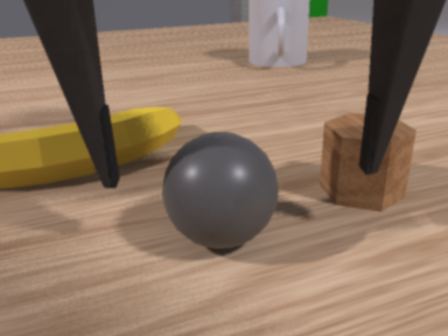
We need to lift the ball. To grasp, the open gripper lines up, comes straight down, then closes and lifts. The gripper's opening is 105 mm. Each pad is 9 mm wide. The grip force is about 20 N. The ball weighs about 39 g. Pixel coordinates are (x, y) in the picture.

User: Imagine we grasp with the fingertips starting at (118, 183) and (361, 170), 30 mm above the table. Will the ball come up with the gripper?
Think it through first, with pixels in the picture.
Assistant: Way in: clear.
The fingers overlap it by 20 mm from their tips.
Width at the pads: 47 mm
Once gripped, the pads press on it about 10° from head-on.
Weight: about 39 g
Center of mass: (220, 189), 0 mm horizontally from the middle of where it's gripped
The pads can hold that.
Answer: Yes.
